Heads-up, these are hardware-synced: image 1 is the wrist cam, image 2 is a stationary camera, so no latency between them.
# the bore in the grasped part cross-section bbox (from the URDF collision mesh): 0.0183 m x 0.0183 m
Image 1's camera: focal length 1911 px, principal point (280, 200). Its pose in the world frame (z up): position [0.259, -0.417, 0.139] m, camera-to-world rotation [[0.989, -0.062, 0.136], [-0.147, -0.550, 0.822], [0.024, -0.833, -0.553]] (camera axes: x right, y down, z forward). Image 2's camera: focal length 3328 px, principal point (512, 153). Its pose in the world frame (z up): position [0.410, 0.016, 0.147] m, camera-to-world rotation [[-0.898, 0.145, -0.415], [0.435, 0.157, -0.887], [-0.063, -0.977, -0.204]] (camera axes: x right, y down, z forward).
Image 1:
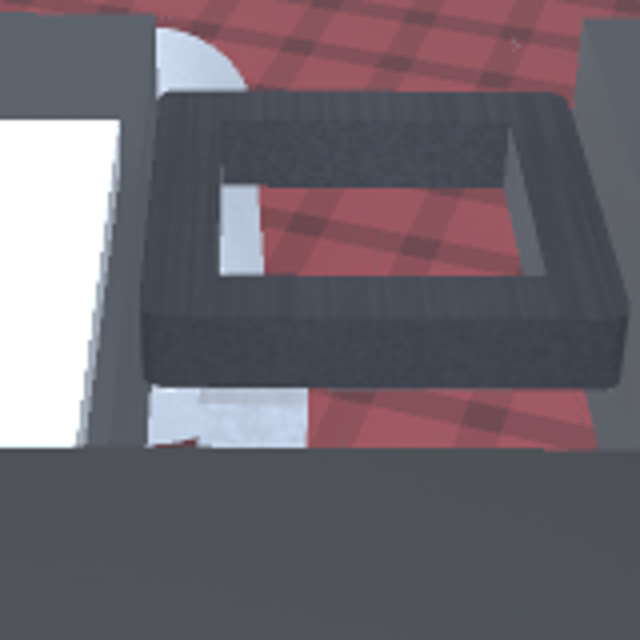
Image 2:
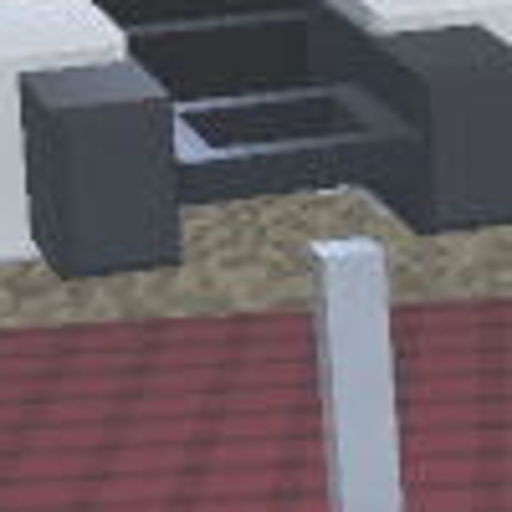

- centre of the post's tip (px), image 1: (254, 371)
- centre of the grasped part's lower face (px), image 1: (370, 262)
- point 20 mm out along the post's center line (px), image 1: (260, 103)
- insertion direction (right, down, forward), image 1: [-0.02, 0.83, 0.55]
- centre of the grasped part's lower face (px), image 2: (275, 164)
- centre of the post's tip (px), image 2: (346, 247)
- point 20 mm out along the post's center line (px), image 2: (332, 72)
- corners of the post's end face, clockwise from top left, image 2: (309, 244), (368, 237), (383, 249), (323, 257)
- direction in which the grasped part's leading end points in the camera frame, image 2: [0.04, 0.97, 0.25]
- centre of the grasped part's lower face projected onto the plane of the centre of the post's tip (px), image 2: (282, 251)
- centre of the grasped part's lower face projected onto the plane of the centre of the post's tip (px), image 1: (362, 391)
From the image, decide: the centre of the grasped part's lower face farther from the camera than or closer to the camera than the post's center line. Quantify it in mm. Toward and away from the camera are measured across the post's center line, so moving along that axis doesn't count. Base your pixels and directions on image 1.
closer, 2 mm
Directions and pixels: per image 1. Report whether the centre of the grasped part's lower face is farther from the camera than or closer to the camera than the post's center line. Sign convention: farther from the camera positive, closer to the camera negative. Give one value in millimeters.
-2
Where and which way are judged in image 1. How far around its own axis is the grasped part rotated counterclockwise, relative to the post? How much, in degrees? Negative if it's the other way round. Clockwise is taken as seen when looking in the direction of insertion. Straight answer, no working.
1
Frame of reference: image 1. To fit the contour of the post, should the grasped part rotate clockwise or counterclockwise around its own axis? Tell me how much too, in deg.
clockwise, 1°
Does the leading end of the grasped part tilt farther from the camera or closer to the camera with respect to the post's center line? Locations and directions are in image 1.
closer
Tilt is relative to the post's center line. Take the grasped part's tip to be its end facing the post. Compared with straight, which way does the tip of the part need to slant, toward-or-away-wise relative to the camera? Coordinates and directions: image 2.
Toward the camera
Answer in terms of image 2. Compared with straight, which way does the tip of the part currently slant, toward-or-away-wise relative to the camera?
Away from the camera
